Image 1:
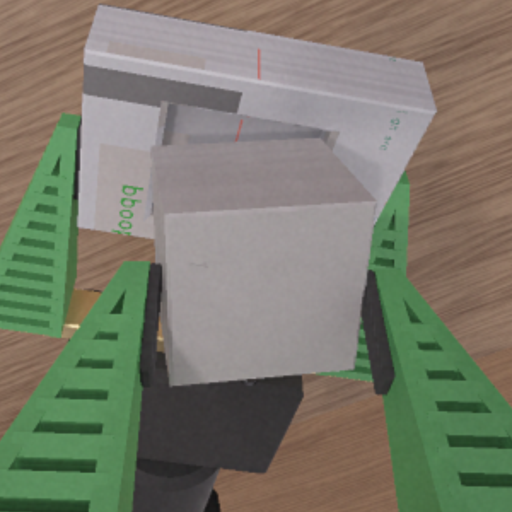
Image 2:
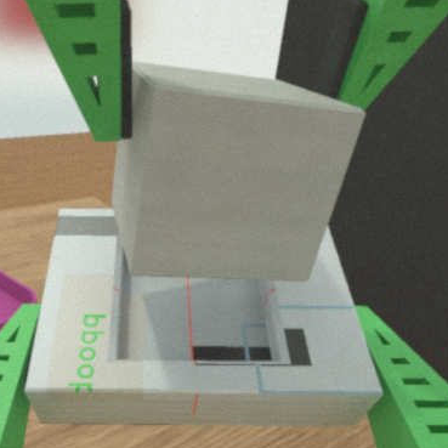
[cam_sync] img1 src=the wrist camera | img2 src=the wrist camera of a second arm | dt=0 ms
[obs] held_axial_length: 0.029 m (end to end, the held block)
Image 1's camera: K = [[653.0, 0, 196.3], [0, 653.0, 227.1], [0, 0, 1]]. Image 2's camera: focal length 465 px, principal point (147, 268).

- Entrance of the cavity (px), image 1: (233, 180)
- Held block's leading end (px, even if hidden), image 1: (234, 217)
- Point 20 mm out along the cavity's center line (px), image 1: (230, 255)
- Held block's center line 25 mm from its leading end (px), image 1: (263, 287)
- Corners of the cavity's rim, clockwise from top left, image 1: (167, 107), (331, 135), (287, 241), (149, 219)
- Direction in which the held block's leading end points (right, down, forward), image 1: [-0.13, -0.45, 0.88]
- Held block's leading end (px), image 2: (198, 239)
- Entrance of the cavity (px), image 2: (194, 290)
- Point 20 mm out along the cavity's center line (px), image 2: (202, 222)
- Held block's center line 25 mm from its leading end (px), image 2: (225, 104)
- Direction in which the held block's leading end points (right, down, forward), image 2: [-0.13, 0.87, 0.47]
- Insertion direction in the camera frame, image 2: [0.01, 0.63, 0.77]
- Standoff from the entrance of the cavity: 12.7 mm
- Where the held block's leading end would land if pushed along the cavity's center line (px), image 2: (193, 280)
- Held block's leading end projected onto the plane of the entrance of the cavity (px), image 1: (236, 171)

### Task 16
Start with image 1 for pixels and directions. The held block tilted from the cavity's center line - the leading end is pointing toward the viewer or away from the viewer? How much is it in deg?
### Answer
Away, 21°

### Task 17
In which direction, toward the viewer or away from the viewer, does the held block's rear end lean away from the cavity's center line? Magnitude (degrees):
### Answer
Toward, 21°

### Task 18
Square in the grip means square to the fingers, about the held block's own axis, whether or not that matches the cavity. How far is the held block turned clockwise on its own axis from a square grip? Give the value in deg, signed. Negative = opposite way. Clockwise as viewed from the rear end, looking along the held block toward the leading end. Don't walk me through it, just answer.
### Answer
-1

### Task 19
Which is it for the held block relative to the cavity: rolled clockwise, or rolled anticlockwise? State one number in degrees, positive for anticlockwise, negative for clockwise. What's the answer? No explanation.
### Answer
9

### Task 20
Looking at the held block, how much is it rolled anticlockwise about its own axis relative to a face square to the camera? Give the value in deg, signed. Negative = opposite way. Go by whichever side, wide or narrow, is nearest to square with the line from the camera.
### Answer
-21

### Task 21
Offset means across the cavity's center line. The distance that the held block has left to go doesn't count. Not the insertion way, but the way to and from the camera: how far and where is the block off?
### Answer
2.5 mm too close to the camera

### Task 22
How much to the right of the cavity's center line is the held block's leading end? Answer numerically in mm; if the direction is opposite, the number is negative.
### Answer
0.5

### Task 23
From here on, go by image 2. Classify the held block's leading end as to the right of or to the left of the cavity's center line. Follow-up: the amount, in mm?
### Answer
Left, 0.3 mm

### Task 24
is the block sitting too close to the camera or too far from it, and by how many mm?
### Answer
too far from the camera, 2.6 mm

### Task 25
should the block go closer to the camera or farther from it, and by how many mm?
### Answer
closer to the camera, 2.6 mm
